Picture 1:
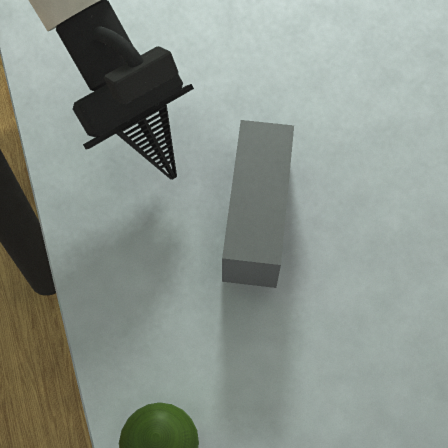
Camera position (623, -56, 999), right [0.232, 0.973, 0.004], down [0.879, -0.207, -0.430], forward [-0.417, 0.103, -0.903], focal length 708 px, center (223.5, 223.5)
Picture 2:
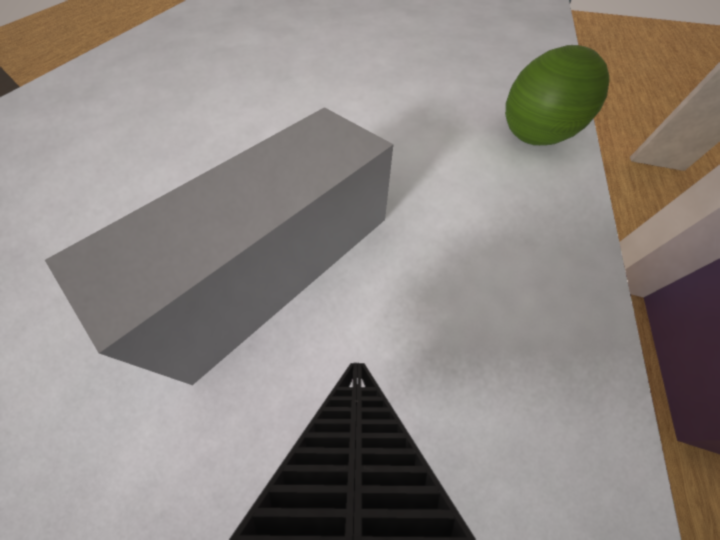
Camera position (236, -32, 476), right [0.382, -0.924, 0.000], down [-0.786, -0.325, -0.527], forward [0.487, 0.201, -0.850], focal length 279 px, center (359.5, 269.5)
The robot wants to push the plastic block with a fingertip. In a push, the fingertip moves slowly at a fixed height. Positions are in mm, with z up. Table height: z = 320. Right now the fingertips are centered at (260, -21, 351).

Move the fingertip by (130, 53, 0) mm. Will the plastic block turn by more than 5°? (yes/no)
yes

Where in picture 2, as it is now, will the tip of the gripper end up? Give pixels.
(359, 161)

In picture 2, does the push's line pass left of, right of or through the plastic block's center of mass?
Right of it
